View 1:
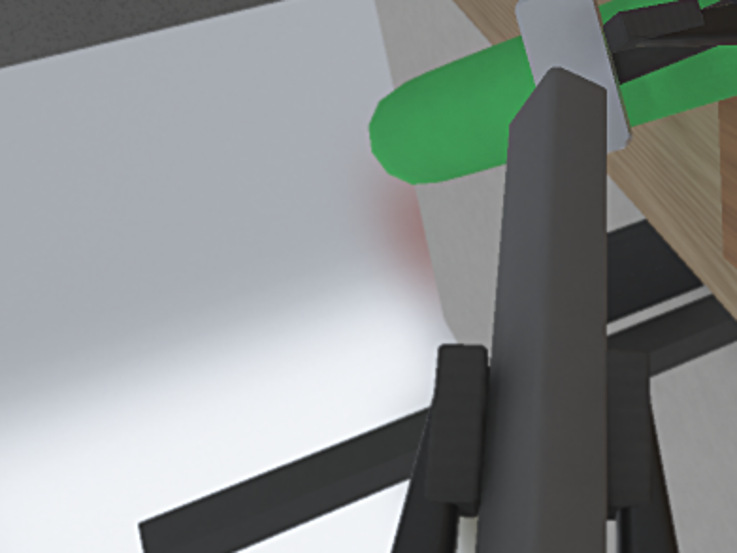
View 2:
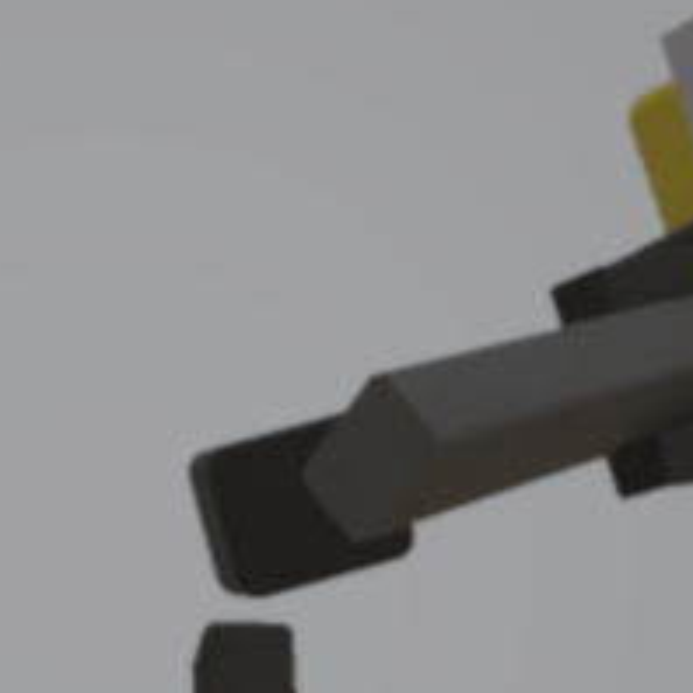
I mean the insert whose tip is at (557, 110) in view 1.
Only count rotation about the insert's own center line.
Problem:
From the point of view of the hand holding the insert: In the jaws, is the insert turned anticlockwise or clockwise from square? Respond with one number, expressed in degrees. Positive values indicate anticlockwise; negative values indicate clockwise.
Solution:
-27

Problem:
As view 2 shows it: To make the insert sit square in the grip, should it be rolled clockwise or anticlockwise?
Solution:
Clockwise
